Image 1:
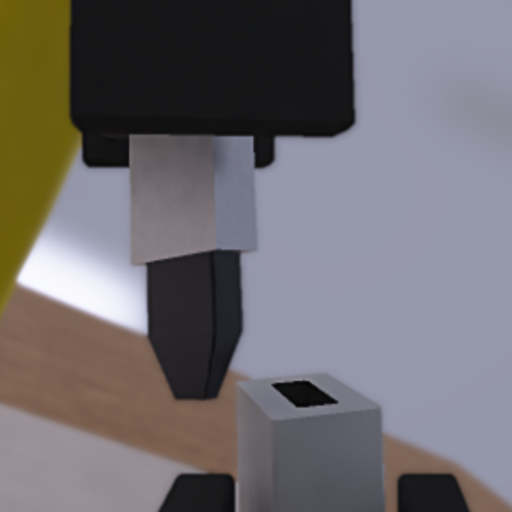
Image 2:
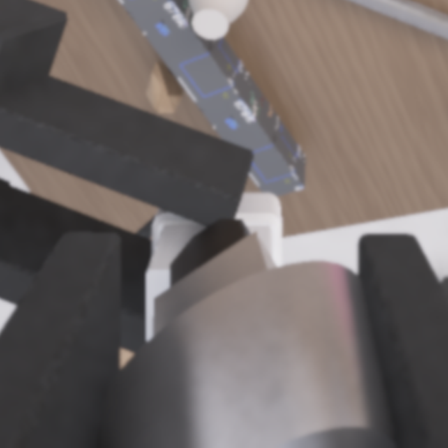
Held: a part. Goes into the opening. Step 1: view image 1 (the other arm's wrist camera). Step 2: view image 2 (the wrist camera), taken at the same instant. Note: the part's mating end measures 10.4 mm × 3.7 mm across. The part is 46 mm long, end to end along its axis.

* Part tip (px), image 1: [195, 399]
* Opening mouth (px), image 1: [302, 392]
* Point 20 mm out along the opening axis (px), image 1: [297, 186]
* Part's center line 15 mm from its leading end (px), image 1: [191, 237]
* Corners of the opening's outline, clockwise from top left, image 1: [269, 383], [307, 379], [340, 403], [297, 408]
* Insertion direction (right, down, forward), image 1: [0.03, 1.00, -0.08]
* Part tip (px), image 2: [209, 232]
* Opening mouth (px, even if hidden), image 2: [210, 308]
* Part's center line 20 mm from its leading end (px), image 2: [221, 317]
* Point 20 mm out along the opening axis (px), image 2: [196, 415]
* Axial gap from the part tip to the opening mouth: 0.5 mm
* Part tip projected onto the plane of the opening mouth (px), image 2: [209, 230]
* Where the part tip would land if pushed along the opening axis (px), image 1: [195, 404]

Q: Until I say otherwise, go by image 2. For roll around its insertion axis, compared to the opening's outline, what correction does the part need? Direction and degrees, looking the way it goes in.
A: Clockwise 31°

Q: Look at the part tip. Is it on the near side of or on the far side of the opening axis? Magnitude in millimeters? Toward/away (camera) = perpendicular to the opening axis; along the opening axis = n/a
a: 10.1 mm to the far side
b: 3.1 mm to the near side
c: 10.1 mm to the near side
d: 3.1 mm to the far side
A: c

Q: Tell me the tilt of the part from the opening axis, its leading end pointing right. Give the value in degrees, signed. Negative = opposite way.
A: -8

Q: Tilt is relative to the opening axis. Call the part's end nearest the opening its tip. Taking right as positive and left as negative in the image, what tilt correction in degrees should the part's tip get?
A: 8°

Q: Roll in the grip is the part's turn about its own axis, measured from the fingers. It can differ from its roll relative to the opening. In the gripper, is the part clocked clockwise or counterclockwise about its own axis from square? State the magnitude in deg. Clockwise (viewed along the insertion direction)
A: 31° counterclockwise
